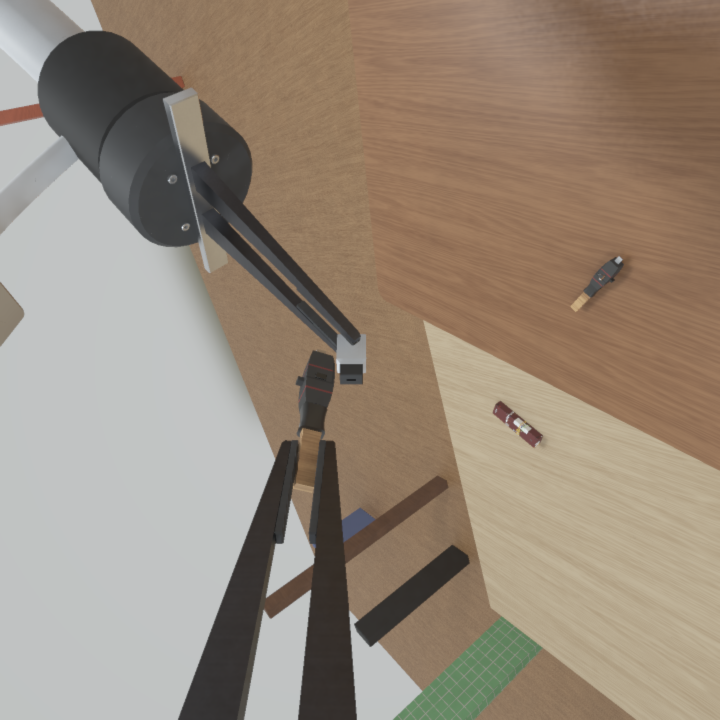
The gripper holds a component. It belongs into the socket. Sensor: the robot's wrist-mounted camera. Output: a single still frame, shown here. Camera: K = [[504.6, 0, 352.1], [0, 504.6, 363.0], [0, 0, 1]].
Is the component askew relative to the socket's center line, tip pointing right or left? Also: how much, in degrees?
Right, 2.1°
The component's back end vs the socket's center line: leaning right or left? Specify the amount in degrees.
Left, 2.1°
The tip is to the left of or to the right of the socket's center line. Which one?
Left
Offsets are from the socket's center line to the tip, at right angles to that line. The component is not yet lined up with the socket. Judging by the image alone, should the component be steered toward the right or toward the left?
Toward the right
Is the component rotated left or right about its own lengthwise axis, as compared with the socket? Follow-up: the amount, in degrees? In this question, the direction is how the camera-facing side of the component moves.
Unclear from this view: probably between 9.0° left and 40.0° right. I'd look again from closer, or from another side.
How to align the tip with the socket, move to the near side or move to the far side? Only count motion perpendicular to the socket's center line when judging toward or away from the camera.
Far side
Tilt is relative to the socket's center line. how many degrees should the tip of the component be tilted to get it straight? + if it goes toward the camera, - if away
+8.8°
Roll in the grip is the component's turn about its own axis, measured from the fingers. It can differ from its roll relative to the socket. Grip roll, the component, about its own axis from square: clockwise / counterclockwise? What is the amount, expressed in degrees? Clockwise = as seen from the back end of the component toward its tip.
Hard to tell from this view: probably between 45.0° clockwise and 4.0° counterclockwise. A closer look or another angle would help.
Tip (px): [321, 350]
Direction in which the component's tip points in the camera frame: [0.04, -0.71, 0.70]
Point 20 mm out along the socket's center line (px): [350, 418]
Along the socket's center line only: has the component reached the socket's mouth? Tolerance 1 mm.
Yes
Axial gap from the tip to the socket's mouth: 0.4 mm
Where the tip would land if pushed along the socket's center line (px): [321, 350]
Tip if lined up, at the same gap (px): [351, 380]
